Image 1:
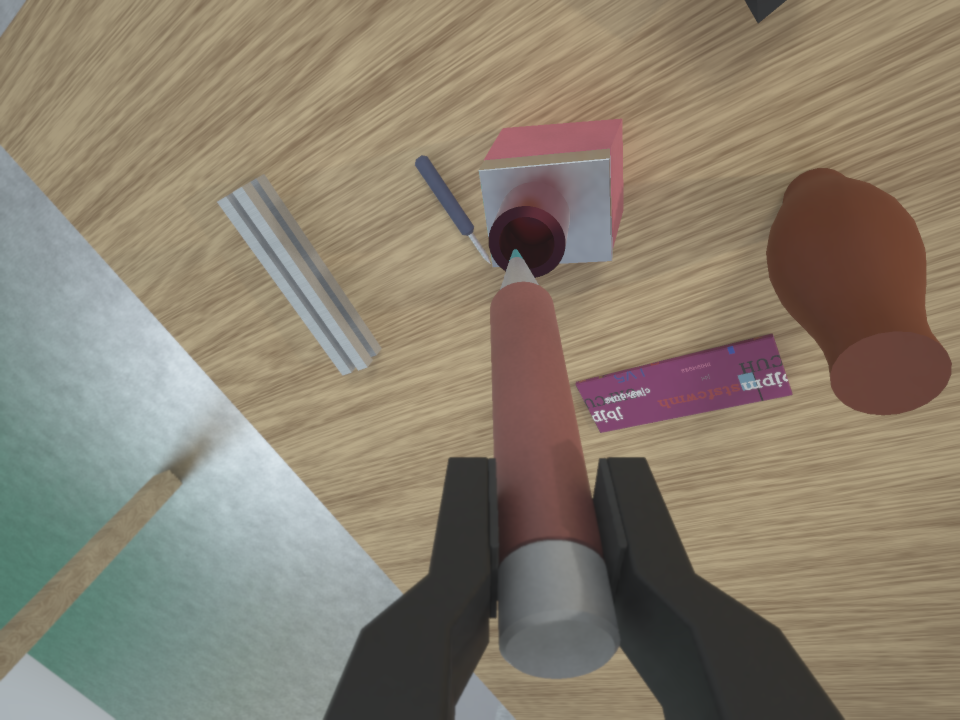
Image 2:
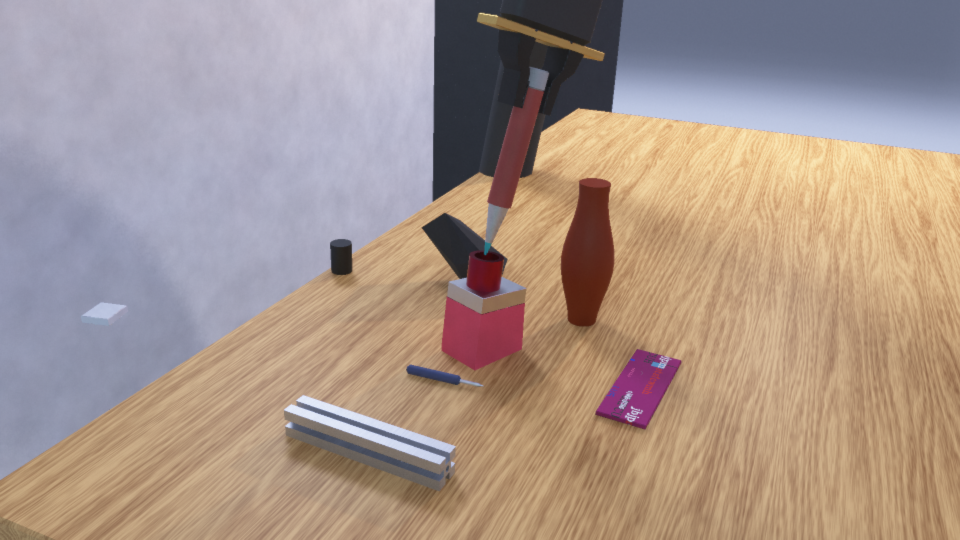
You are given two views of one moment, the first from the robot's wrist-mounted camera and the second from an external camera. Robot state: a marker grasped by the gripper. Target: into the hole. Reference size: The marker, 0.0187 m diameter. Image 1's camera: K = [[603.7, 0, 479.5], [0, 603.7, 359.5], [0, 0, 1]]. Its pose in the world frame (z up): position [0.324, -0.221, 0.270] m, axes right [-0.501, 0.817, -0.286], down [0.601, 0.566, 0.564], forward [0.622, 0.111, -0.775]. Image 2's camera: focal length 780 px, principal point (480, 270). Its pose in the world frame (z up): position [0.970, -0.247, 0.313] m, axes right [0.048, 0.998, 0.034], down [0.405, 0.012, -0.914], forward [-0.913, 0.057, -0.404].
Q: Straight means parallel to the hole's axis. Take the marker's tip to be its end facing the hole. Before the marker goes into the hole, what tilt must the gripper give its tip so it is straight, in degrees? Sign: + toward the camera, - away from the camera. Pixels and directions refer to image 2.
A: -6°
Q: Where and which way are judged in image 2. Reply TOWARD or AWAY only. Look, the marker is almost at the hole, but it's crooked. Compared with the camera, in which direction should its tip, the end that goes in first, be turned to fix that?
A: AWAY
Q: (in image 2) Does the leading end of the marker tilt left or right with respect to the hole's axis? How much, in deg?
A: 8 degrees left
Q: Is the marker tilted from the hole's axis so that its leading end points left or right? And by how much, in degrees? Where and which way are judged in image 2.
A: 8 degrees left
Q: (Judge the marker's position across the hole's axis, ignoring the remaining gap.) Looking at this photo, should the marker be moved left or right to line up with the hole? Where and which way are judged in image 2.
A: It should be moved right.
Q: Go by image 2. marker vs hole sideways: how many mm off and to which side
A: 1.4 mm, left
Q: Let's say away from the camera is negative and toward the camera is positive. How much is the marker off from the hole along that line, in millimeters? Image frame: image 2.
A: +3.9 mm
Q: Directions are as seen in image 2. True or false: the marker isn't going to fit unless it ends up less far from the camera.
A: False
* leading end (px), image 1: (515, 251)
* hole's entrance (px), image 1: (526, 243)
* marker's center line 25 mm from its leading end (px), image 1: (519, 286)
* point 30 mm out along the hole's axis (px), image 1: (514, 283)
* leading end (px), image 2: (485, 254)
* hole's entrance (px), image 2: (486, 256)
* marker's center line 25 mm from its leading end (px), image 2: (493, 223)
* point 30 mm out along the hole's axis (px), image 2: (491, 218)
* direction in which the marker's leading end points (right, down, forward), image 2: [-0.26, 0.94, 0.23]
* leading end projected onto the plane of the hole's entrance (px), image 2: (484, 257)
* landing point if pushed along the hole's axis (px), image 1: (516, 248)
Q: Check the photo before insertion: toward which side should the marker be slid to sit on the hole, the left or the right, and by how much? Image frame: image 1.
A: The right, 2.8 mm
